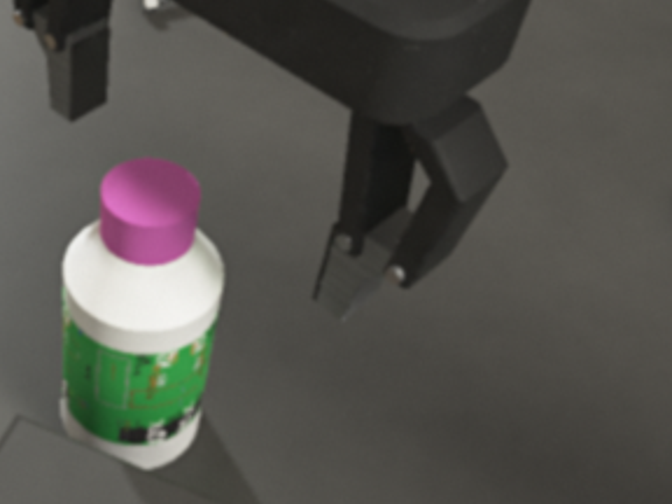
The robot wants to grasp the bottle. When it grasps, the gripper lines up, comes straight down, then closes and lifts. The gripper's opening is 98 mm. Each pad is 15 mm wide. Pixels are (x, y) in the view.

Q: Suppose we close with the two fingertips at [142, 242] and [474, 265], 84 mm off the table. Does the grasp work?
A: No
